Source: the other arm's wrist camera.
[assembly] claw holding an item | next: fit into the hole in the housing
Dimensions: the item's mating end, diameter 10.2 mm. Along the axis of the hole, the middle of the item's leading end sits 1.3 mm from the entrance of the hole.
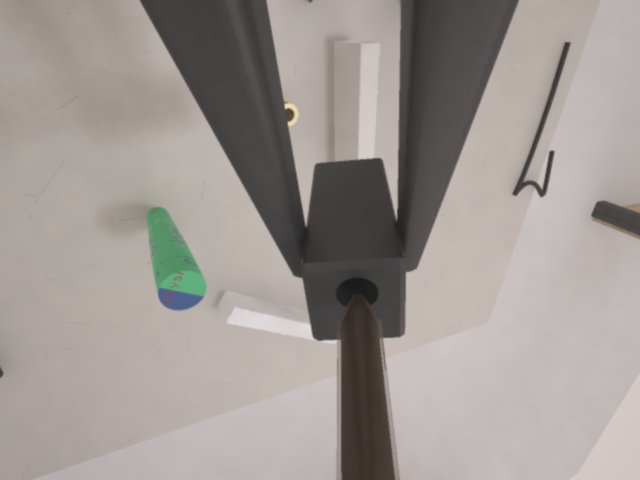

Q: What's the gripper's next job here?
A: It's lined up and straight, so push it straight in.
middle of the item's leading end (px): (357, 297)
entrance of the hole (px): (357, 293)
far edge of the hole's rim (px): (358, 309)
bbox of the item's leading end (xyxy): [352, 293, 362, 300]
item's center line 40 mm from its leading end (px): (367, 461)
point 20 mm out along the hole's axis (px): (360, 358)
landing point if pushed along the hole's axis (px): (357, 293)
